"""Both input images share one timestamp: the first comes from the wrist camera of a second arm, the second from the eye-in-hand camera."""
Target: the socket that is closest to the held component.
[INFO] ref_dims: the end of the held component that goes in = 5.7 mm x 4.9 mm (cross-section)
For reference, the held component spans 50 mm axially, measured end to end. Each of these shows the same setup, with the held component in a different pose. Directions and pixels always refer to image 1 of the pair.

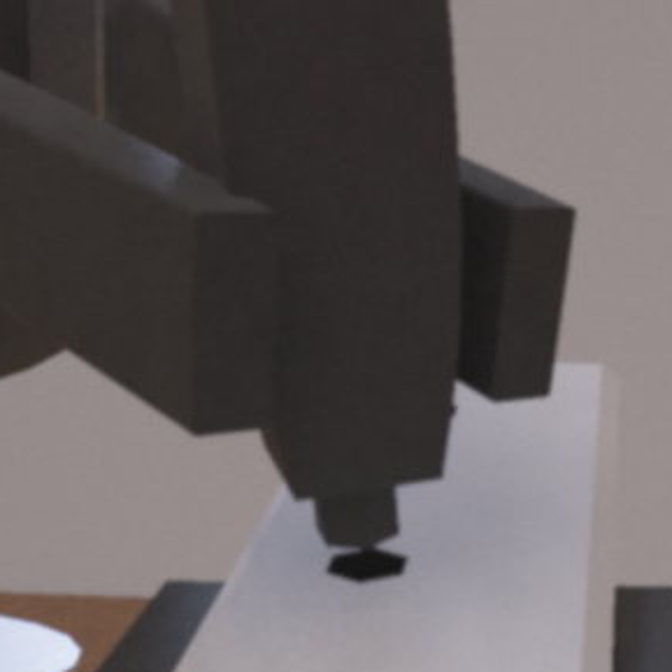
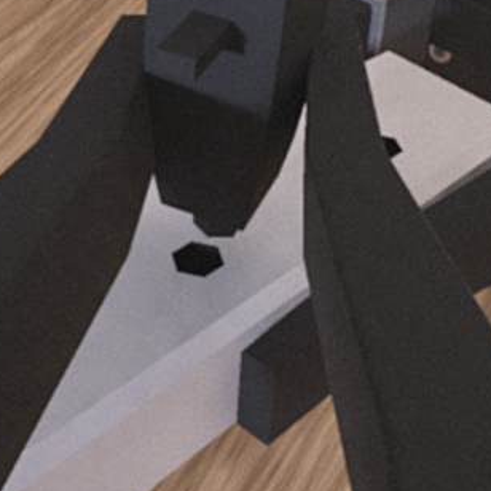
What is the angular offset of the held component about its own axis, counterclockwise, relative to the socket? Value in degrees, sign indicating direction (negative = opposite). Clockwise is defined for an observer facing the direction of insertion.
23
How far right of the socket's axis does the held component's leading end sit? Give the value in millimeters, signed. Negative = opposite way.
-0.5
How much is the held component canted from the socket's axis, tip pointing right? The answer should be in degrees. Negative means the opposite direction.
2
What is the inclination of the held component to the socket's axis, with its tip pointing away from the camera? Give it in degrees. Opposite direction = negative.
-1
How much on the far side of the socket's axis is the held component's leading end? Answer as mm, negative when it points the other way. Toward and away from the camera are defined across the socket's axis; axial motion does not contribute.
-2.8
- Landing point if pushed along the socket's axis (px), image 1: [361, 582]
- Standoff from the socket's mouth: 3.5 mm

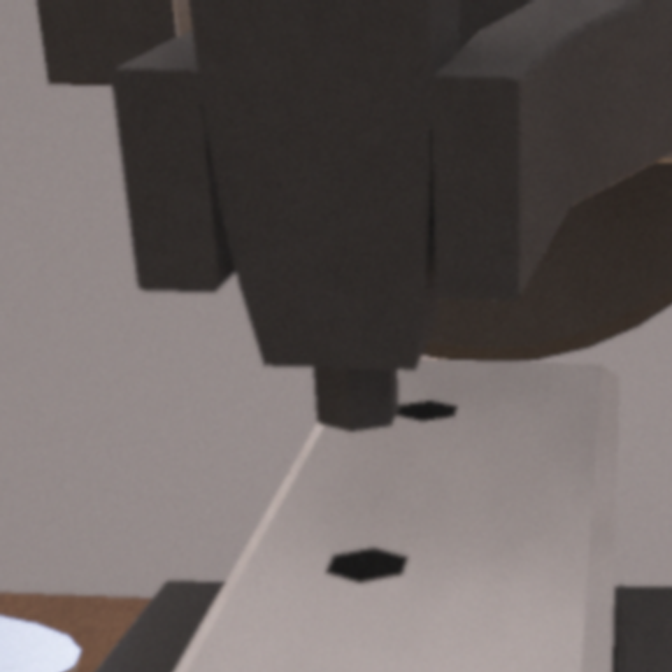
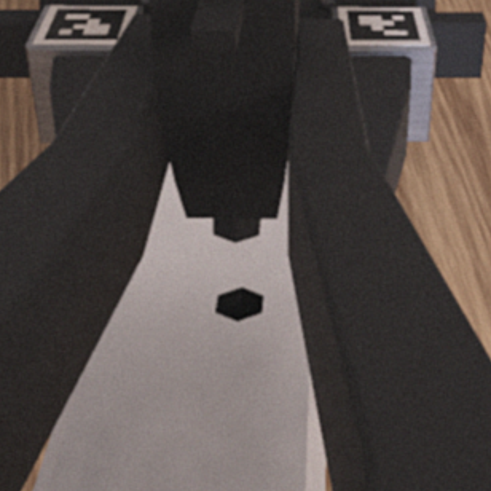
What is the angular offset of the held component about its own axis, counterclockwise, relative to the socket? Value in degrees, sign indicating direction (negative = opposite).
0
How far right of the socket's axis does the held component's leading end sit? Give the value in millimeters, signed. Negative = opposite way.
0.0
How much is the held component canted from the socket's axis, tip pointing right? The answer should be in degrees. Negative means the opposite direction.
0
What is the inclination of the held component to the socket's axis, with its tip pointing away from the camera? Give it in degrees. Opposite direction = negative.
0
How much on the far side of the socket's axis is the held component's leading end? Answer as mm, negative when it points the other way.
0.0
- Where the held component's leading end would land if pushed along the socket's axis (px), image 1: [367, 564]
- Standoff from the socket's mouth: 10.4 mm
